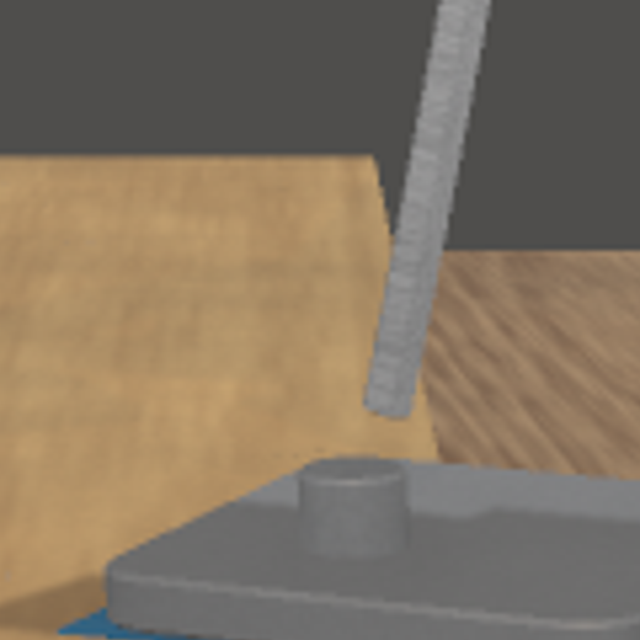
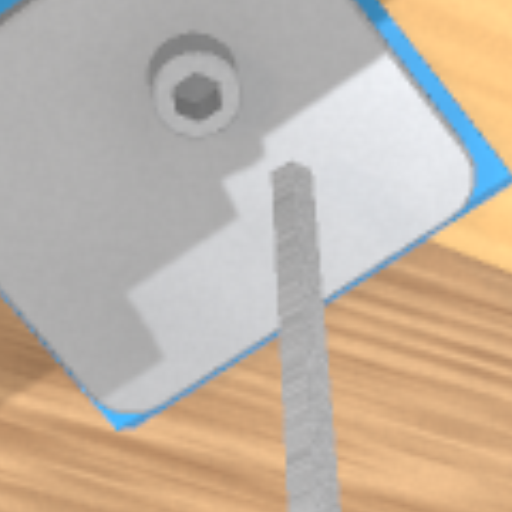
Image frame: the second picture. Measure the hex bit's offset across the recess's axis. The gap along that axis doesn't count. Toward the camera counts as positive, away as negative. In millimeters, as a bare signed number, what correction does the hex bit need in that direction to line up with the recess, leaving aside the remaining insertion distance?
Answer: 8.7

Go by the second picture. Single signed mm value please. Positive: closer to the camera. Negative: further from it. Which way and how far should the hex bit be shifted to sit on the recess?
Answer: 8.7

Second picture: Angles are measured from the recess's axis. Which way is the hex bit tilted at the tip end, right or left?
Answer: Right

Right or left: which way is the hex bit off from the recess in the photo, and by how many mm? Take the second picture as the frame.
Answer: Right, 5.8 mm

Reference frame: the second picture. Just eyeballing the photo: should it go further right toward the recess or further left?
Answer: It should go further left.

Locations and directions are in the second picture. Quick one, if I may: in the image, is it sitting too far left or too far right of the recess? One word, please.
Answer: right

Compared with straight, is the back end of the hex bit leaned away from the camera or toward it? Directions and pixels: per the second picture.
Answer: Away from the camera
